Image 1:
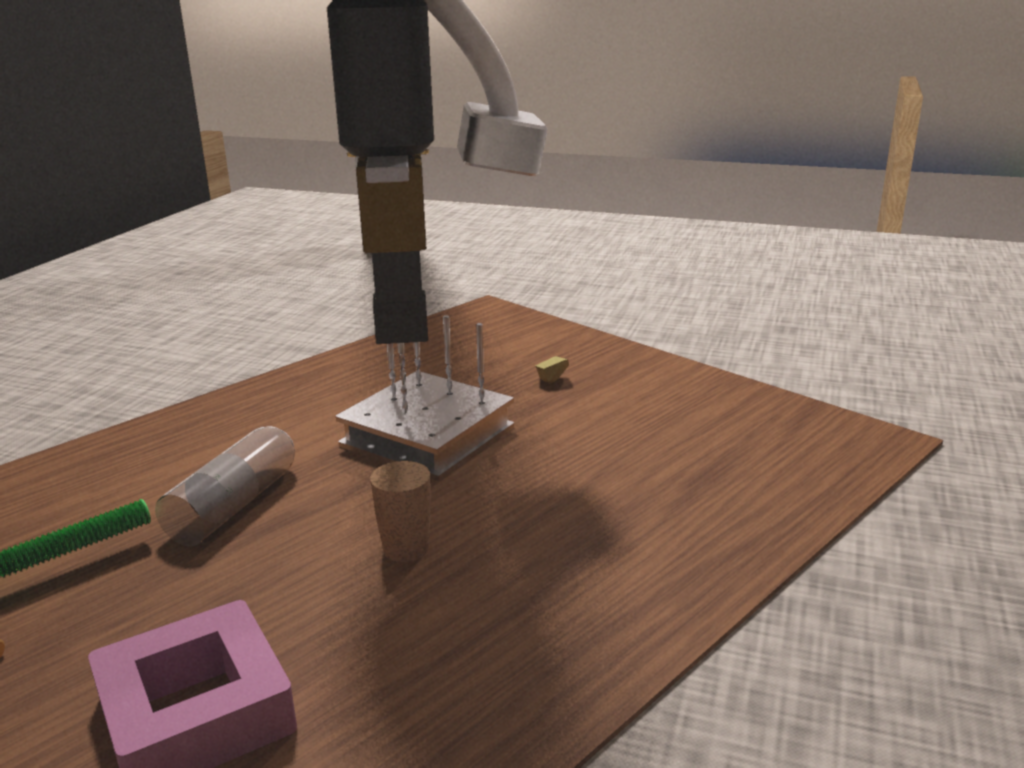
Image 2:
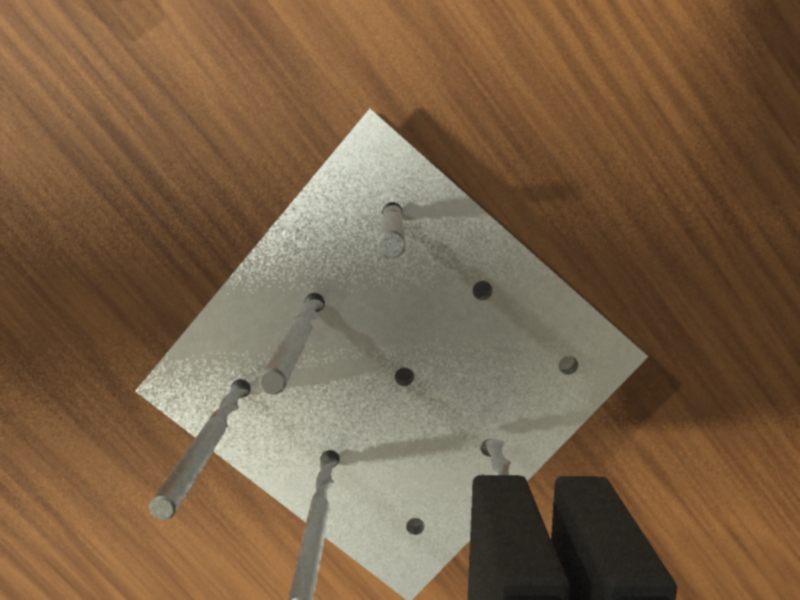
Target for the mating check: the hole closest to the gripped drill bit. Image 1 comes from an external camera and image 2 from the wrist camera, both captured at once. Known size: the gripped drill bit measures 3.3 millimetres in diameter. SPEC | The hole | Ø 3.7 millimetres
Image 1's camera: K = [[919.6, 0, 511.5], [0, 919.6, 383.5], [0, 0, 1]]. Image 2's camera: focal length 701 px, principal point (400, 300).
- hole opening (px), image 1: (398, 424)
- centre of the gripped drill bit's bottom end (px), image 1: (405, 413)
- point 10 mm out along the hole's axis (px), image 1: (397, 407)
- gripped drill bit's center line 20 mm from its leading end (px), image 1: (402, 377)
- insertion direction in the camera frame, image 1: [0.02, 0.91, 0.42]
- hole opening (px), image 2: (490, 447)
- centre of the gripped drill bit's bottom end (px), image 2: (495, 443)
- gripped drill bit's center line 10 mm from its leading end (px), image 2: (502, 467)
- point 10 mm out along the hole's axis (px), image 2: (497, 471)
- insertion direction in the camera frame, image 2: [-0.01, -0.20, 0.98]
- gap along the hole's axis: 6.1 mm
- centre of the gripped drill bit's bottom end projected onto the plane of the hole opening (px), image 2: (490, 429)
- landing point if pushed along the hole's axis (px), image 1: (406, 424)
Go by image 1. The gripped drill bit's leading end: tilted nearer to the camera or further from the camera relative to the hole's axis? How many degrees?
1° nearer
